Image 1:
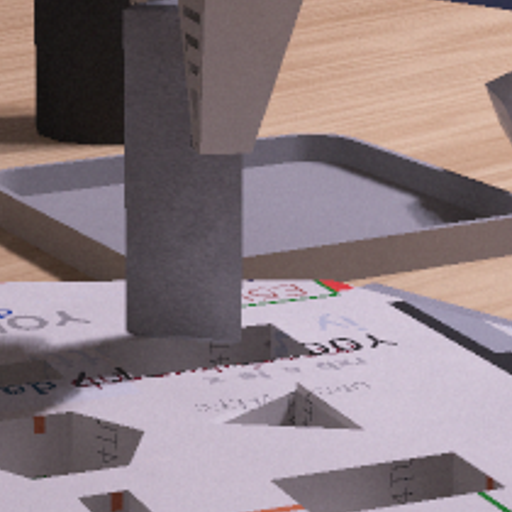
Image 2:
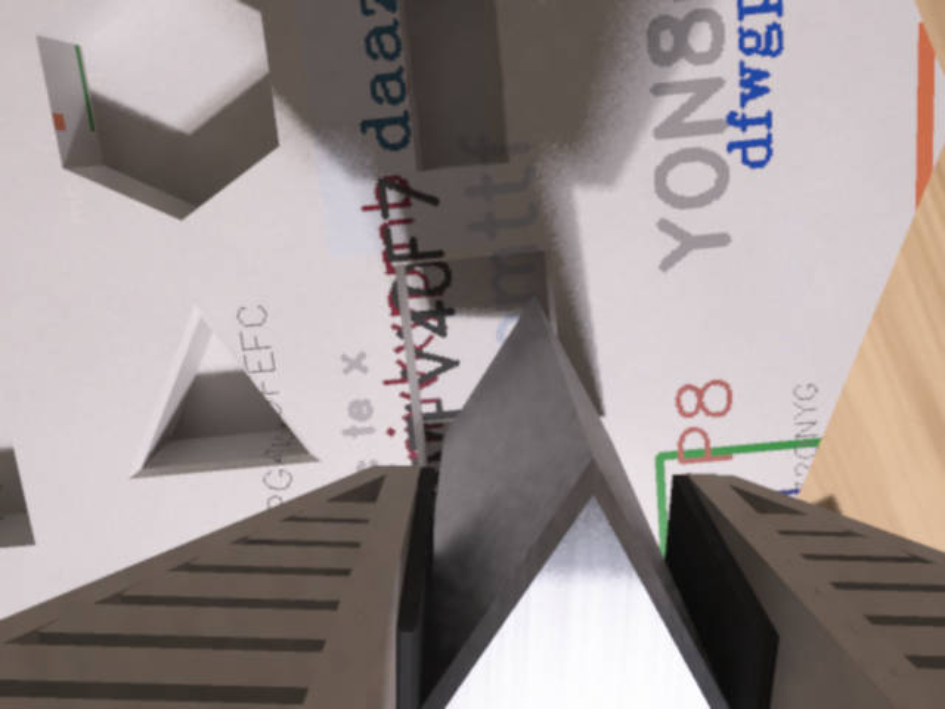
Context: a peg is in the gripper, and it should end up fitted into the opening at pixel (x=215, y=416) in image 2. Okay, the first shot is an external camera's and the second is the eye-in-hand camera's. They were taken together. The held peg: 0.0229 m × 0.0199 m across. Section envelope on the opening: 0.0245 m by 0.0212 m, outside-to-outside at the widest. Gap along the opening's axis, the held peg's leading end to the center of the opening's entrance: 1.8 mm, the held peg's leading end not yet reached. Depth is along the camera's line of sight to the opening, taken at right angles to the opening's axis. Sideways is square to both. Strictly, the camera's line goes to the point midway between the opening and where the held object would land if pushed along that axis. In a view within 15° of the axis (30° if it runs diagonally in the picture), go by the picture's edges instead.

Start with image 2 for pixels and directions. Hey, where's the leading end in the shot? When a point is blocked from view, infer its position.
x=529, y=389

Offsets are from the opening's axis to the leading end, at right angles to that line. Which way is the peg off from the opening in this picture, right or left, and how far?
Right, 39 mm

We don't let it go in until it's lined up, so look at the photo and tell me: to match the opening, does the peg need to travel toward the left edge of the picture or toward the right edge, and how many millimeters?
Toward the left edge, 39 mm

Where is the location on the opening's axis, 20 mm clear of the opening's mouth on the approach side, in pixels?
x=166, y=466

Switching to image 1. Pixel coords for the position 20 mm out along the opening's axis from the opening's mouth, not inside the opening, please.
x=289, y=301

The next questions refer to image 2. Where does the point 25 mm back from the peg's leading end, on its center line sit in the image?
x=542, y=450

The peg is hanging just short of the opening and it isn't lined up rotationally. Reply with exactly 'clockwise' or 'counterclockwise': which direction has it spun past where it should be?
clockwise

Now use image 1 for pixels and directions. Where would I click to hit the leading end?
x=192, y=331

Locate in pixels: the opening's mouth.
x=288, y=410

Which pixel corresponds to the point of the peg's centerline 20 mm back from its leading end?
x=192, y=231

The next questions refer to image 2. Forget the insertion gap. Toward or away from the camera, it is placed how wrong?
Too much toward the camera

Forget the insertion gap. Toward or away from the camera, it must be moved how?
Away from the camera

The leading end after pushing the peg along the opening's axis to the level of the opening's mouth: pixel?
x=528, y=385

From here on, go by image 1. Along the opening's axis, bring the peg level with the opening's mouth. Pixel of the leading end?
x=192, y=340
